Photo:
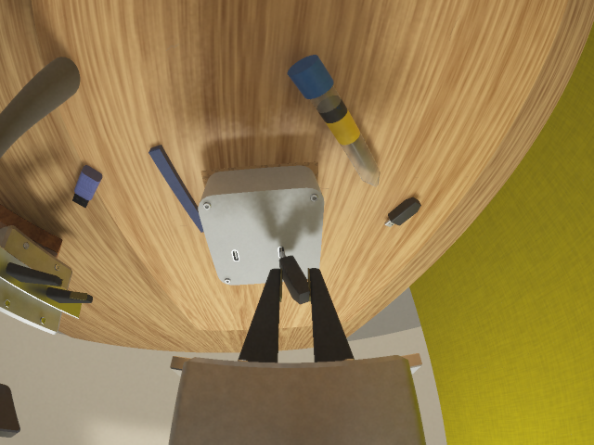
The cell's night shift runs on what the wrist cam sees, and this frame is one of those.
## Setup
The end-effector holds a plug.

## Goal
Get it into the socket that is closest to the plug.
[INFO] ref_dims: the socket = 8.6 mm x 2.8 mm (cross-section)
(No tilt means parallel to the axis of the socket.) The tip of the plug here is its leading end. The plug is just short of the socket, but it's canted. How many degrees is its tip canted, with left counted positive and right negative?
+15.7°
